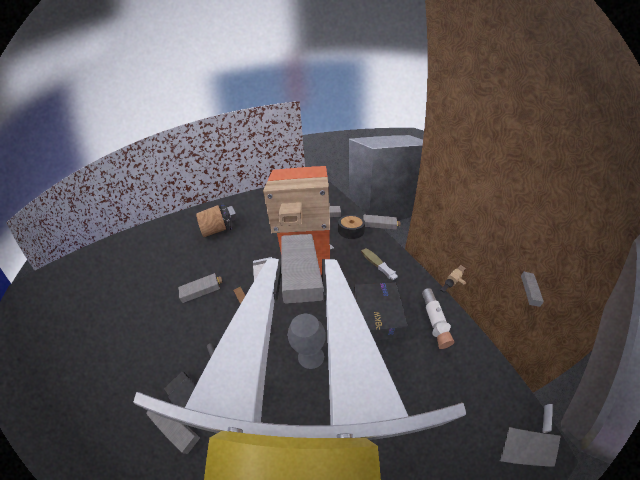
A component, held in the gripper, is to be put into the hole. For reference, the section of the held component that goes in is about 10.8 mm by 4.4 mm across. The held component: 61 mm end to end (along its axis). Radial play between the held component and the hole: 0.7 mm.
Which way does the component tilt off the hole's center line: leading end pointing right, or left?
left

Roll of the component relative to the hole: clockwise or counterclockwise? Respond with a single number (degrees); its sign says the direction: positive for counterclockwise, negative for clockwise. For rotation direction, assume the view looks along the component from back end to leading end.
-4

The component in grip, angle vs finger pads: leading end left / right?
left

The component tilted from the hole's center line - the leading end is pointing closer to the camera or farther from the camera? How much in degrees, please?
5 degrees farther

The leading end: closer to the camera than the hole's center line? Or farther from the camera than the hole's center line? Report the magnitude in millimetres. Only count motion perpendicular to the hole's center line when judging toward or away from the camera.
2.0 mm farther

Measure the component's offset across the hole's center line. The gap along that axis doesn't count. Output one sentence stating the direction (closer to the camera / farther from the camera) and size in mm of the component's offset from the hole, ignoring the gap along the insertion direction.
The component is 2.0 mm farther from the camera.
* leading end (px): (296, 236)
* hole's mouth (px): (290, 219)
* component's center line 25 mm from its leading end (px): (298, 256)
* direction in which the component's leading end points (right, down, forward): [-0.13, -0.55, 0.82]
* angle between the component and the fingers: 8 degrees
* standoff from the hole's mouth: 19.8 mm
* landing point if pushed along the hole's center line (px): (298, 222)
